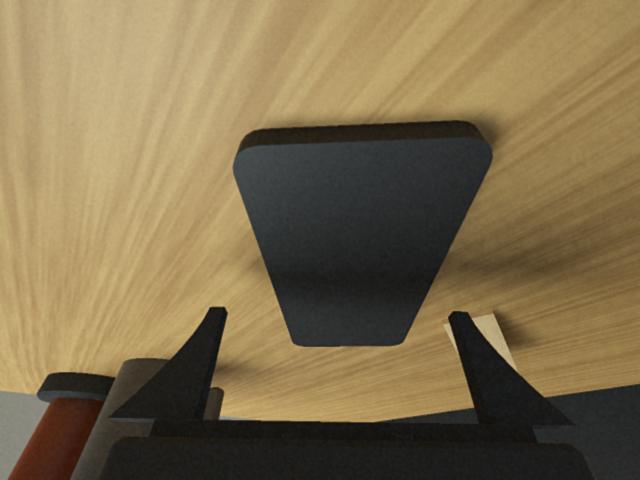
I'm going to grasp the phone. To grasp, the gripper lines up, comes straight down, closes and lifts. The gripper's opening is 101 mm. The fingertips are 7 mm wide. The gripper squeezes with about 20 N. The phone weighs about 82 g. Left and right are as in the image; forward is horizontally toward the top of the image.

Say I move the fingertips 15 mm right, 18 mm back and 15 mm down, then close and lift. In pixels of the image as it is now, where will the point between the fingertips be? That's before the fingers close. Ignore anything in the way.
(365, 301)

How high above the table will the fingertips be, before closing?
5 mm

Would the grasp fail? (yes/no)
no

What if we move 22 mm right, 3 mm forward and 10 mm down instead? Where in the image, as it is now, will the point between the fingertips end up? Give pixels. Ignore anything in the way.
(386, 290)

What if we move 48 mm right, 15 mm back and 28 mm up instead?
(452, 391)

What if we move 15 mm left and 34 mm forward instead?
(302, 269)

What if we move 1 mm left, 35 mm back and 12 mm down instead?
(332, 319)

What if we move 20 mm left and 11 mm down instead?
(295, 289)
